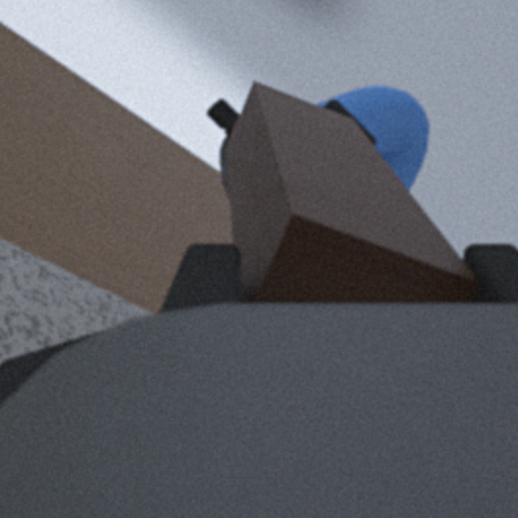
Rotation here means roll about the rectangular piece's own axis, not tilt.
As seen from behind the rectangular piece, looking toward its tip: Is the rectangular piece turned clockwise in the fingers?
yes

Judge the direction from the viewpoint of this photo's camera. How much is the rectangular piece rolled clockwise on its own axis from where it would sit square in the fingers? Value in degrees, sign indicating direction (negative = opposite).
22

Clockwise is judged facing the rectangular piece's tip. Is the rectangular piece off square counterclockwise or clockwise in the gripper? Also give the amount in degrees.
counterclockwise, 22°
